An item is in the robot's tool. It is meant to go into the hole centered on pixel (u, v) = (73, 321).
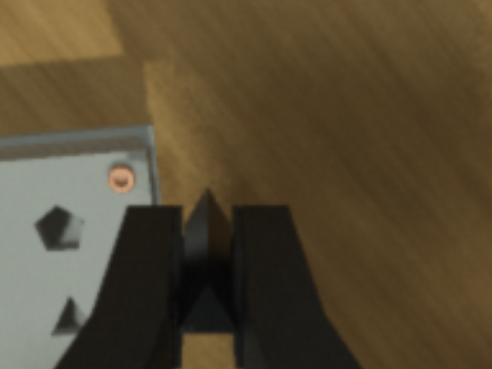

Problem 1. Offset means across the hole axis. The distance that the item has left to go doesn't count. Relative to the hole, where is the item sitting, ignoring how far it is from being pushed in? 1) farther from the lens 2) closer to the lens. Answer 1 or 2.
2

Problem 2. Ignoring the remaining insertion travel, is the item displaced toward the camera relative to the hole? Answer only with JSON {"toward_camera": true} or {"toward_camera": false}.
{"toward_camera": true}

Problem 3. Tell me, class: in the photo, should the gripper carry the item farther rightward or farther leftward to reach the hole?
It should carry it farther leftward.
